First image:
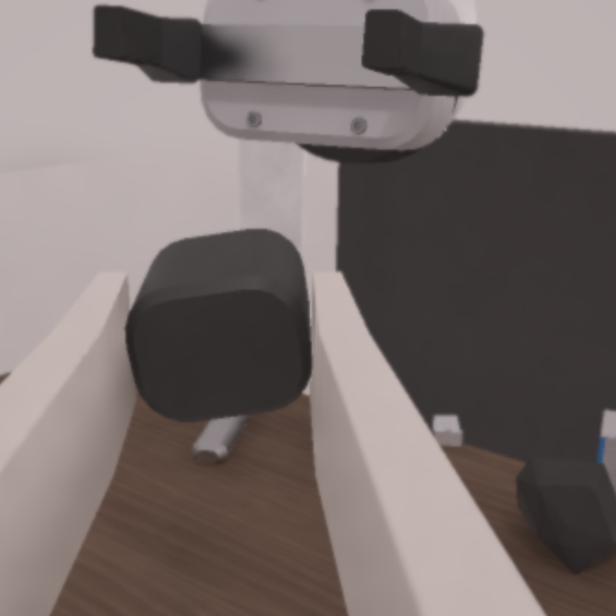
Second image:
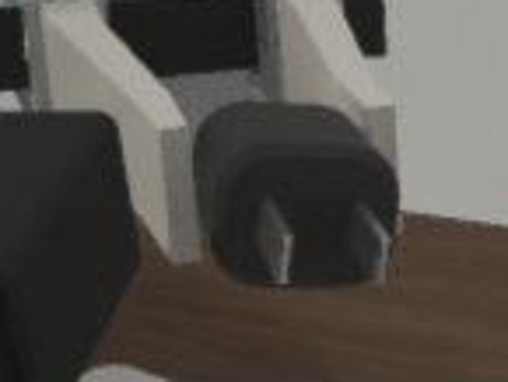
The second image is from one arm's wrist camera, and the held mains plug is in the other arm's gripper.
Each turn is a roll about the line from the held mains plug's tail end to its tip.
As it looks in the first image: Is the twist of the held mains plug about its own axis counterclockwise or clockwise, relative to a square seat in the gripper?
counterclockwise

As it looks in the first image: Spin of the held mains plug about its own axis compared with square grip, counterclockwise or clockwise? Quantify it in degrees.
9.0° counterclockwise

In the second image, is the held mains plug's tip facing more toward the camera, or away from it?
toward

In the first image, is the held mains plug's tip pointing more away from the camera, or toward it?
away

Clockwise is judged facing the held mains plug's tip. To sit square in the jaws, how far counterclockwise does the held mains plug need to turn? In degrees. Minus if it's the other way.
9.0
